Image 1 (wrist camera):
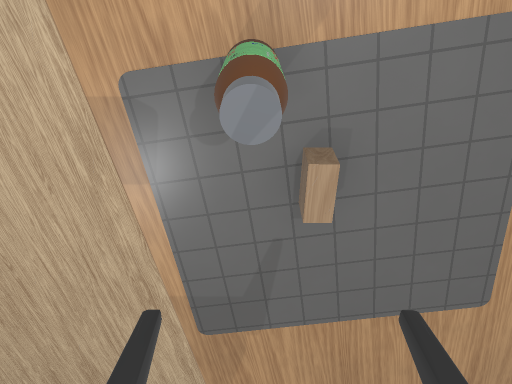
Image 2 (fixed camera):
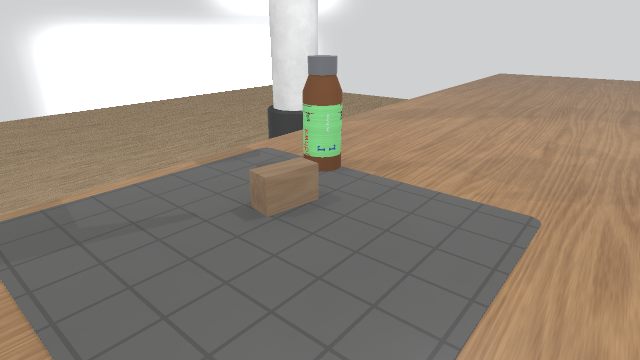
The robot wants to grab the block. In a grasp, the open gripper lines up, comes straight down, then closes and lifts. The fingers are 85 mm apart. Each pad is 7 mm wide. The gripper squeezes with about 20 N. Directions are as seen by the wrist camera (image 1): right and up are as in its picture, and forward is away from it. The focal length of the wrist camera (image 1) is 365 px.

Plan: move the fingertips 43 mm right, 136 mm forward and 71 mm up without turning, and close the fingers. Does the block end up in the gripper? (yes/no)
no

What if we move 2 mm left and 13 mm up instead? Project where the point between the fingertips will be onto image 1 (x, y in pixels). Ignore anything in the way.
(276, 279)

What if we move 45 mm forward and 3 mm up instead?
(274, 276)

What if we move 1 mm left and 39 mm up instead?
(277, 205)

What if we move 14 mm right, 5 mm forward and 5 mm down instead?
(318, 324)
